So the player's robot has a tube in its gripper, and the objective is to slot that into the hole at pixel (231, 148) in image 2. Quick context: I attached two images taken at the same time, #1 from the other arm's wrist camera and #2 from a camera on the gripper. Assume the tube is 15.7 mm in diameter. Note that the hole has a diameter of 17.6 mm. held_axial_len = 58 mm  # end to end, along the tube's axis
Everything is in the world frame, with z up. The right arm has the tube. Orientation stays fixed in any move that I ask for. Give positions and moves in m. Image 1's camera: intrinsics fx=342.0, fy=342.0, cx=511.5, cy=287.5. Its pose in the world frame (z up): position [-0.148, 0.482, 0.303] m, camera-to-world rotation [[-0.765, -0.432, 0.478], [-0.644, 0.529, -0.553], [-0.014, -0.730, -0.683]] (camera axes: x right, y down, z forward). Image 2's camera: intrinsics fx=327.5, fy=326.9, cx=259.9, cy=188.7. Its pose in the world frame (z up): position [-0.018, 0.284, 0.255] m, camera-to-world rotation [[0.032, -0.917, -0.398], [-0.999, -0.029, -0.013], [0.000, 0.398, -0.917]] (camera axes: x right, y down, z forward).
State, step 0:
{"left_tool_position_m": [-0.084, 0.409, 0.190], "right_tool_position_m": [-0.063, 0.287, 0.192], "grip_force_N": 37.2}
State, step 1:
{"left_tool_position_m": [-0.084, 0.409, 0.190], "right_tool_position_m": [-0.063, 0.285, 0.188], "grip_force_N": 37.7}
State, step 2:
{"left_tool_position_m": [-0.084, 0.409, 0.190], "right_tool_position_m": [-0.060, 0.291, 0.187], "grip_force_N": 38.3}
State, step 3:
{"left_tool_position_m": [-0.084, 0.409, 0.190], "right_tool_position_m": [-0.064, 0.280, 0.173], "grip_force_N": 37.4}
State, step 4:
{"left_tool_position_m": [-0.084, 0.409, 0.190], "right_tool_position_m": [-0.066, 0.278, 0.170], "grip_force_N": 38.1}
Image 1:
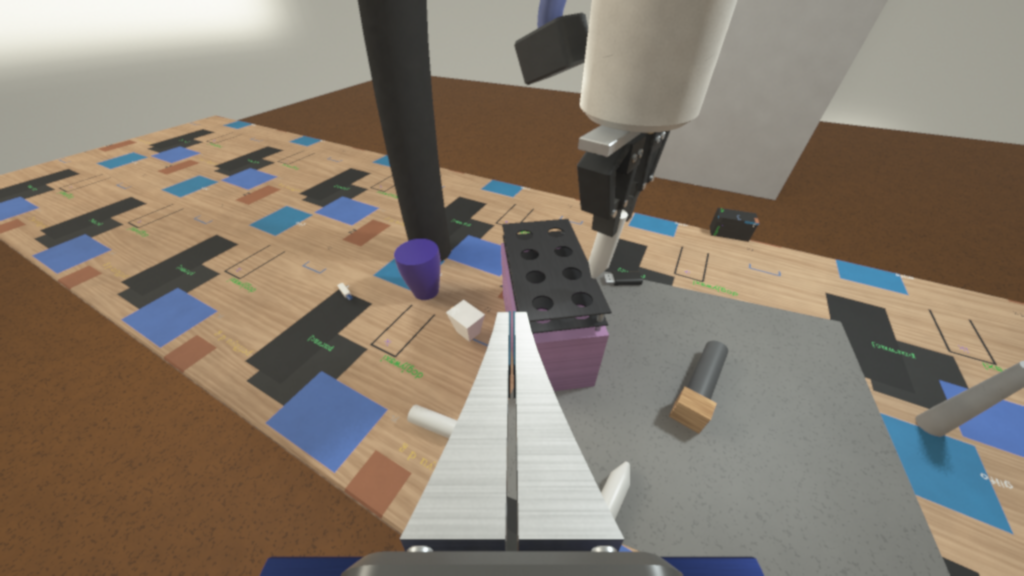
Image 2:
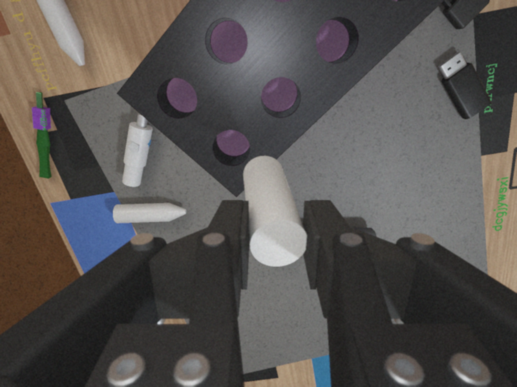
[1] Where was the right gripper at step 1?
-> [-0.063, 0.285, 0.188]

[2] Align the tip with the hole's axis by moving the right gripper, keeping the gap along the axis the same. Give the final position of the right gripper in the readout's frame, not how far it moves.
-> [-0.065, 0.292, 0.170]

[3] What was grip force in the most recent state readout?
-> 38.1 N
